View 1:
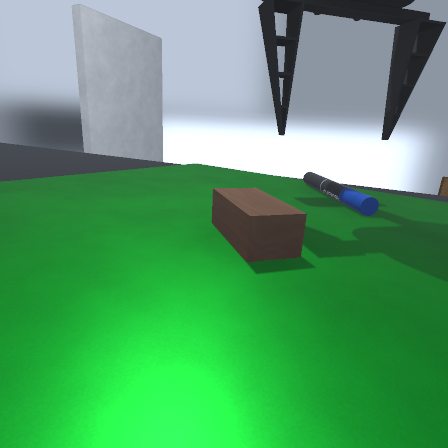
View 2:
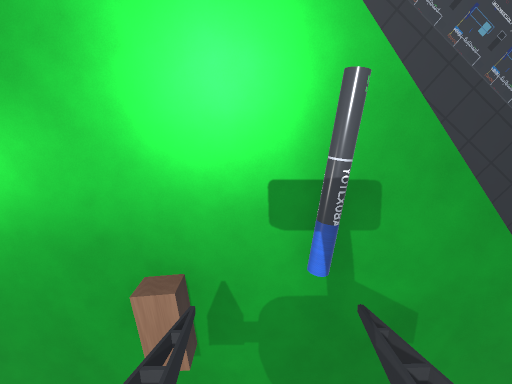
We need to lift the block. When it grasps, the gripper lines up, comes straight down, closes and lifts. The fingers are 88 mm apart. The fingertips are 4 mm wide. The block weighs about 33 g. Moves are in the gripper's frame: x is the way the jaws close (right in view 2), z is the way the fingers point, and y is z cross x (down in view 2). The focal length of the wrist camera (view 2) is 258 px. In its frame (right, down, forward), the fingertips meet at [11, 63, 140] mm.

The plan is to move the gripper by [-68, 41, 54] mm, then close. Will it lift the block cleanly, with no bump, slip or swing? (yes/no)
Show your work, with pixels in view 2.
Open fingertips: [128, 307] and [239, 305]
Their height above the table: 8 mm
Way in: clear.
The fingers overlap it by 17 mm from their tips.
Width at the pads: 32 mm
Once gripped, the pads press on it about 5° from head-on.
Weight: about 33 g
Center of mass: [166, 322], 11 mm horizontally from the middle of where it's gripped
The pads can hold that.
Answer: yes
